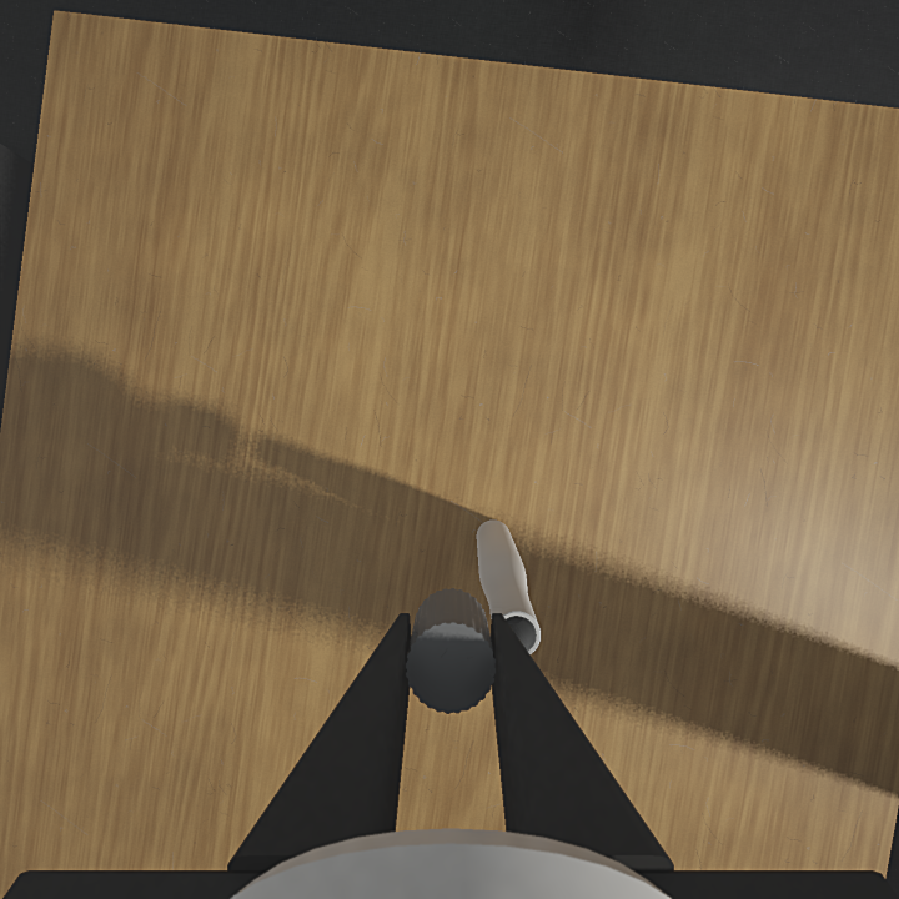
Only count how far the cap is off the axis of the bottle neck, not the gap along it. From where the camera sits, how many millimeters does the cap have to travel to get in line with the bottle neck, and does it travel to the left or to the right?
17.9 mm, to the right
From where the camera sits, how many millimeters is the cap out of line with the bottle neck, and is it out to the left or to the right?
17.9 mm, to the left
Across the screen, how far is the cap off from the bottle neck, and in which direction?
17.9 mm to the left
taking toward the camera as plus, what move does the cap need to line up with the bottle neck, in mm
-4.7 mm
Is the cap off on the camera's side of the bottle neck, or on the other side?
the camera's side
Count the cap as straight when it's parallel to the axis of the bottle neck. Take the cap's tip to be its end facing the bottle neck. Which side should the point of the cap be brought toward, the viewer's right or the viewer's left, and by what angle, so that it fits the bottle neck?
The viewer's right, 3°
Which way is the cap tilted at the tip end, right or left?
Left
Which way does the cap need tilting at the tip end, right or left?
Right
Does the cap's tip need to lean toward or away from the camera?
It needs to lean toward the camera.
